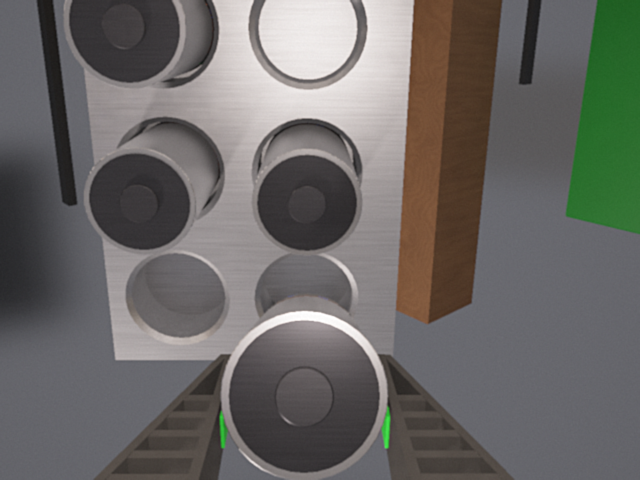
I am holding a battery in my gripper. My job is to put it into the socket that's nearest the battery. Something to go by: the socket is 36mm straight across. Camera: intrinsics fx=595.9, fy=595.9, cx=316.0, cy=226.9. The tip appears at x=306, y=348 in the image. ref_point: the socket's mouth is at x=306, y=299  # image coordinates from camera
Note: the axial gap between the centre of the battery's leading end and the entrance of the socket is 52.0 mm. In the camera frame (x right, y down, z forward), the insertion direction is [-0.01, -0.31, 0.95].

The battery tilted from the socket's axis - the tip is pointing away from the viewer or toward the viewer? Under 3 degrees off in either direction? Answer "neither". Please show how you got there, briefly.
If it were straight, the battery would be seen about 30° from end-on
It's seen about 8° from end-on
Its rear end leans 30 - 8 = 22° toward the viewer, so its tip points away from the viewer
So: Away

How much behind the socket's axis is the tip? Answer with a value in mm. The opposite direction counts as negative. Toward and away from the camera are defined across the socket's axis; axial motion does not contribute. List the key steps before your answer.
Tip at x=306, y=348, socket at x=306, y=299
Gap along the axis ≈ 52.0 mm
Pushed straight in, it lands at x=306, y=279
Its miss has a component of 19.6 px toward the viewer
Scale that way ≈ 2.39 px/mm
Offset = 19.6 / 2.39 = 8.2 mm
So: -8.2

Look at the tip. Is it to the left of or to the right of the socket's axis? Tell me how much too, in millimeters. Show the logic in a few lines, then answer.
Tip at x=306, y=348, socket at x=306, y=299
Gap along the axis ≈ 52.0 mm
Pushed straight in, it lands at x=306, y=279
Its miss has a component of 0.4 px to the right
Scale that way ≈ 2.61 px/mm
Offset = 0.4 / 2.61 = 0.2 mm
So: 0.2 mm right

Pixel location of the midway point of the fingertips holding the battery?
x=305, y=367

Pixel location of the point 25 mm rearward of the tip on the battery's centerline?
x=306, y=363

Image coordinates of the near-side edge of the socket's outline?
x=306, y=255

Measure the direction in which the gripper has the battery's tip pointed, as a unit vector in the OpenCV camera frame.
[-0.01, 0.05, 1.00]

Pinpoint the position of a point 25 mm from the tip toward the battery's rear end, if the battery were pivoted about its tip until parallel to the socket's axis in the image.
x=306, y=398
